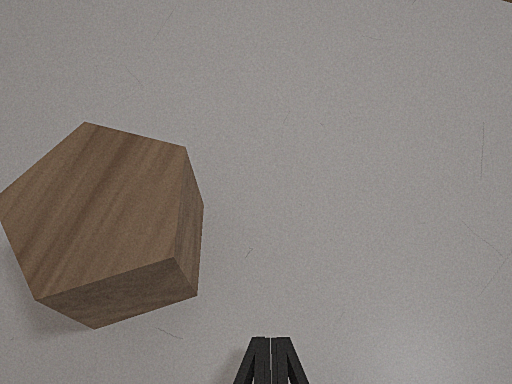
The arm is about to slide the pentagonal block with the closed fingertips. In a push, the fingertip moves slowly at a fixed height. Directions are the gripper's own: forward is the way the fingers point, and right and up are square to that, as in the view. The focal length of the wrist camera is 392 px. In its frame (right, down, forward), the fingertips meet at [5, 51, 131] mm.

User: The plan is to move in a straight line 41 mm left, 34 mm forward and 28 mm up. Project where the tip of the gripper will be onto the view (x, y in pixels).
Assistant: [165, 225]

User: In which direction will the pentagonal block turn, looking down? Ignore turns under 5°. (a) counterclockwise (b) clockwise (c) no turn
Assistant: a
